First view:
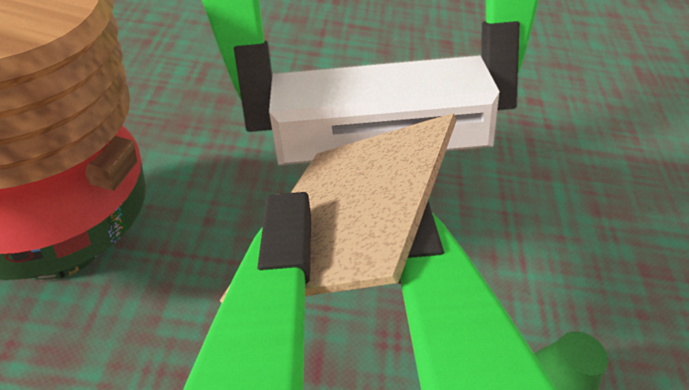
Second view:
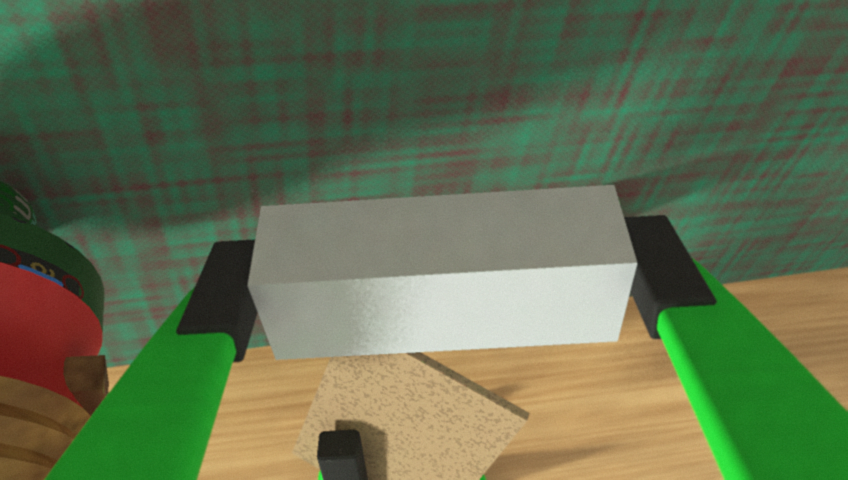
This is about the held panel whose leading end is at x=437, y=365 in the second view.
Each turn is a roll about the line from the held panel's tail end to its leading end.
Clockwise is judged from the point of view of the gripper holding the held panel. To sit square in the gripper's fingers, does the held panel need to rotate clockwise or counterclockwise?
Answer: clockwise

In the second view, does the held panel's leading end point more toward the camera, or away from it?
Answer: toward
